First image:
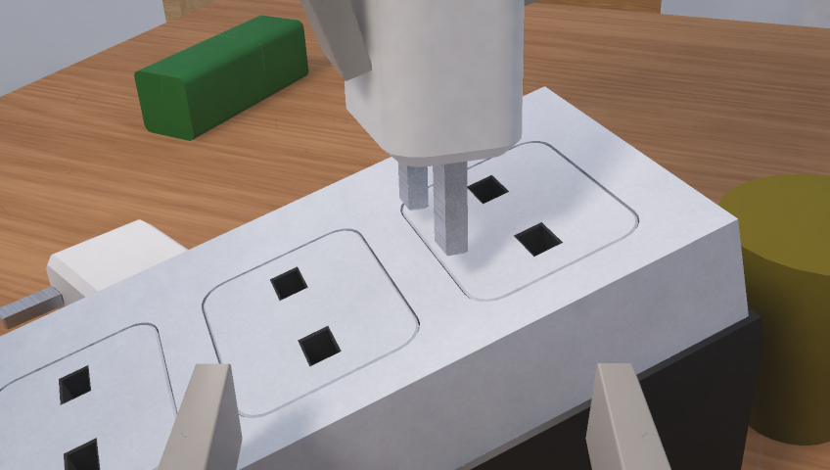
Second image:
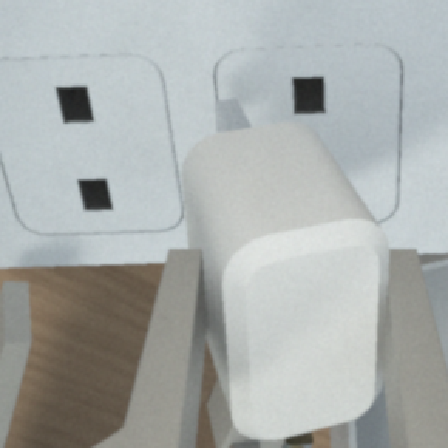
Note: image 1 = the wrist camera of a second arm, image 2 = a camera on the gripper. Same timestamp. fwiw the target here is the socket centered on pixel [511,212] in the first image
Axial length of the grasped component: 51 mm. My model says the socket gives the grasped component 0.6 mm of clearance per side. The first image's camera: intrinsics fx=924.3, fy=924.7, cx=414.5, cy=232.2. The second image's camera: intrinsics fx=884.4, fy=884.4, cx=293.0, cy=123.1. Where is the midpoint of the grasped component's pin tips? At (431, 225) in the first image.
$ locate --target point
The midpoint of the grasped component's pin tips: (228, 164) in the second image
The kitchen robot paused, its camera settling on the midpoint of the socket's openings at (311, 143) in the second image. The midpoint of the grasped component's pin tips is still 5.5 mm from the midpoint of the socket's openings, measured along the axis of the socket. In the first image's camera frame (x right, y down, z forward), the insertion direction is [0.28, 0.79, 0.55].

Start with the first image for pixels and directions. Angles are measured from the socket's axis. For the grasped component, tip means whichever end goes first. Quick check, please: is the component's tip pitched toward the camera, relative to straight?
Yes
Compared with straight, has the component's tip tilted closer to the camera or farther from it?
Closer to the camera.
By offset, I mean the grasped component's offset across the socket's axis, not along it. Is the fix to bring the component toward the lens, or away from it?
Away from the lens, 4.3 mm.
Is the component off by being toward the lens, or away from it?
Toward the lens, 4.3 mm.
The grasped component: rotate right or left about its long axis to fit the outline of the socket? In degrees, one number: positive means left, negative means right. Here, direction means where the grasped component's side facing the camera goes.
-3
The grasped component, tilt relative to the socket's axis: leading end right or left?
left
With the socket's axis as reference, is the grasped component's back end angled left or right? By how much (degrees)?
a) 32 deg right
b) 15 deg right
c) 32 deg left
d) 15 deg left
b
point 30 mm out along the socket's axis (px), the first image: (473, 75)
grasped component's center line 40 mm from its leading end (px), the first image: (425, 7)
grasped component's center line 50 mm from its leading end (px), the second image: (311, 341)
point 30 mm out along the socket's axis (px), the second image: (314, 250)
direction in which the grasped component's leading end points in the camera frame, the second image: [-0.30, -0.46, 0.84]
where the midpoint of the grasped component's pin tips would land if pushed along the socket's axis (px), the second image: (230, 147)
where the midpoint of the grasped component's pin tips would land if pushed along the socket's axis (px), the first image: (439, 248)
